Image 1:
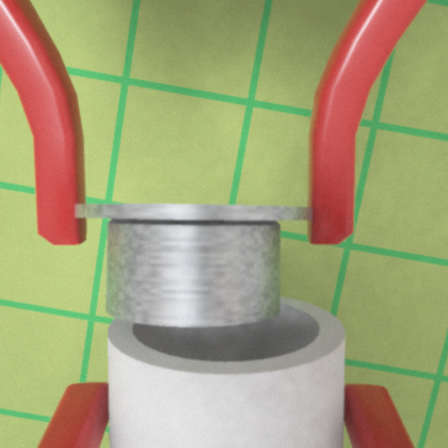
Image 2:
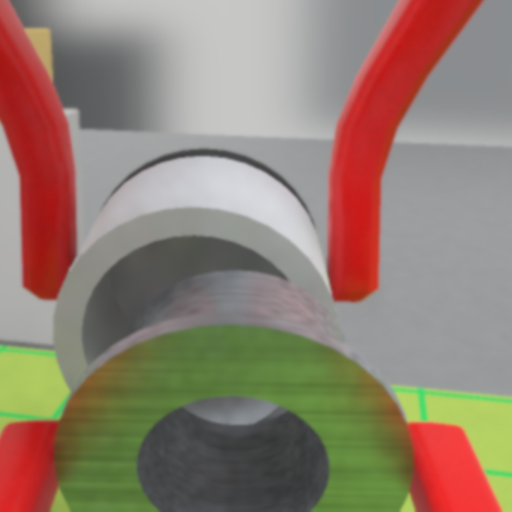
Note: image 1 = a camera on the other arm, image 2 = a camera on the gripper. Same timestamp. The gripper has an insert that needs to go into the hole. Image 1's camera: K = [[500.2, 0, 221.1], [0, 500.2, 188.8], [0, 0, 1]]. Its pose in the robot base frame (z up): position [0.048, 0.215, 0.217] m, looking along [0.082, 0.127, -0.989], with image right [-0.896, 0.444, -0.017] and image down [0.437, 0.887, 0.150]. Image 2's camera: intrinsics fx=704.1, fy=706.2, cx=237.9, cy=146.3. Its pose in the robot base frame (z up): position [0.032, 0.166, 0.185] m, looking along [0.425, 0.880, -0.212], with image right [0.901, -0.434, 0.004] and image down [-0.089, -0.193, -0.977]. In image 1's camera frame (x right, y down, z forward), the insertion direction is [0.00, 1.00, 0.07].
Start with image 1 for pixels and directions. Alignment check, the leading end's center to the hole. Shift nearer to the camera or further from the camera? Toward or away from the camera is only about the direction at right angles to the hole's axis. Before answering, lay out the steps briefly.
Image 1: leading end at (193, 307), hole at (226, 323)
Image 2: leading end at (236, 363), hole at (195, 340)
Let g be the gap along the axis, d the offset away from image 1's camera, and s the offset to the right in image 1
s ≈ -5.3 mm
In image 1 it looks 2.5 mm out along the axis: 0.94 g + 0.33 d + 0.01 s = 2.5
In image 2 it looks 2.3 mm out along the axis: 0.53 g + 0.83 d + 0.14 s = 2.3
Solving: g = 1.8 mm, d = 2.5 mm
Answer: Nearer

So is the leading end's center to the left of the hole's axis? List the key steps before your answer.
Leading end at (193, 307), hole at (226, 323)
Gap along the axis ≈ 1.9 mm
Pushed straight in, it lands at (193, 318)
Its miss has a component of 32.3 px to the left
Scale that way ≈ 6.08 px/mm
Offset = 32.3 / 6.08 = 5.3 mm
Answer: Yes

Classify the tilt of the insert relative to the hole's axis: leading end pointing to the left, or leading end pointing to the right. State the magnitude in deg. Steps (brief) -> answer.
Leading end at (193, 307)
10 mm back along its center line: (194, 247)
If it were straight, that would be at (193, 248)
The difference has a component of 1.0 px to the right
At about 6.02 px/mm, that's 1.0 / 6.02 = 0.2 mm
Its tail end leans asin(0.2 / 10) = 1° that way, so its leading end points to the left
Answer: Left, 1°

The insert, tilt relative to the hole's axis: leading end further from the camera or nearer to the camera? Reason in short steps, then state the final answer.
If it were straight, the insert would be seen about 73° from end-on
It's seen about 80° from end-on
Its tail end leans 80 - 73 = 7° further from the camera, so its leading end points nearer to the camera
Answer: Nearer
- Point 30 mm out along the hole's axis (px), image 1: (225, 137)
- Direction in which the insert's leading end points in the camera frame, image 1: [-0.01, 1.00, -0.05]
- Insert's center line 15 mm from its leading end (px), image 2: (233, 457)
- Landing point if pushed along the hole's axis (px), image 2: (236, 355)

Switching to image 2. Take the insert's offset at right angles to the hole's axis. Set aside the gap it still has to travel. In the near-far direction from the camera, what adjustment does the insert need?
Move it nearer the camera.

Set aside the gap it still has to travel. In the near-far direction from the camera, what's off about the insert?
It's too far from the camera.
